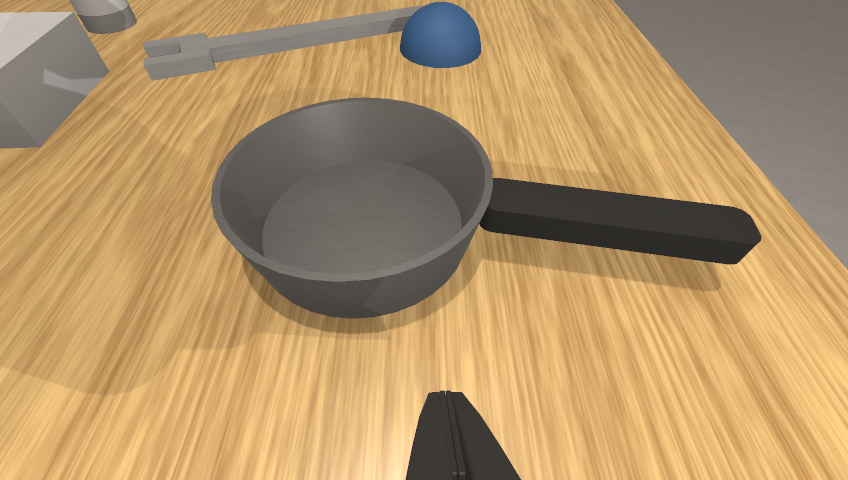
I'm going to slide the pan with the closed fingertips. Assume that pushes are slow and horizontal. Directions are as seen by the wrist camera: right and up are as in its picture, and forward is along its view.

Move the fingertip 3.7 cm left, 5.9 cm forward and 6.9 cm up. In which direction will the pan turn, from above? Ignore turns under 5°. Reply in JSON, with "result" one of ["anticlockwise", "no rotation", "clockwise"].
{"result": "clockwise"}
